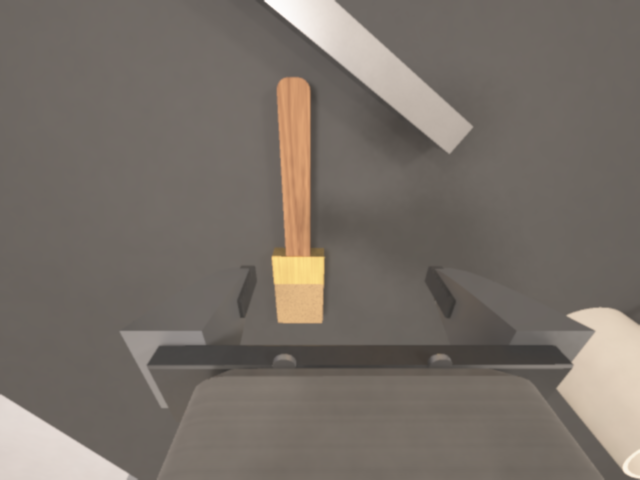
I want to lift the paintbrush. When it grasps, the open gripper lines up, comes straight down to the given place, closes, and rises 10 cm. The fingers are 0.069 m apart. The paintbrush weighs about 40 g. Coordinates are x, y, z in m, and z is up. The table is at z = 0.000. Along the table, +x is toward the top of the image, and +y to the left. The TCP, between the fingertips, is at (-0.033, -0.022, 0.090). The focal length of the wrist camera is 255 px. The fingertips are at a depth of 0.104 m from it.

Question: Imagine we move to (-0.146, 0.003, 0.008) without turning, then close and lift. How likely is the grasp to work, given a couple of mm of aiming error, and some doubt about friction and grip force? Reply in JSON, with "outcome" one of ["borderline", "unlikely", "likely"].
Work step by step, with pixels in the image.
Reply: Open fingertips: (263, 318) and (340, 318)
Their height above the table: 0.008 m
Way in: clear.
The fingers overlap it by 0.004 m from their tips.
Width at the pads: 0.038 m
Once gripped, the pads press on it head-on.
Weight: about 40 g
Center of mass: (298, 246), 0.075 m horizontally from the middle of where it's gripped
The pads can hold that.
Answer: {"outcome": "likely"}

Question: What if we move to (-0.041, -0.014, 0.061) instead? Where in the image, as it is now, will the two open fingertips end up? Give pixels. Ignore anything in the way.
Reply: (254, 251) and (387, 251)

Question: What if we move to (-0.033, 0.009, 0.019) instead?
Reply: (232, 206) and (338, 207)

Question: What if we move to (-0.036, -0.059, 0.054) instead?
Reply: (340, 237) and (469, 237)
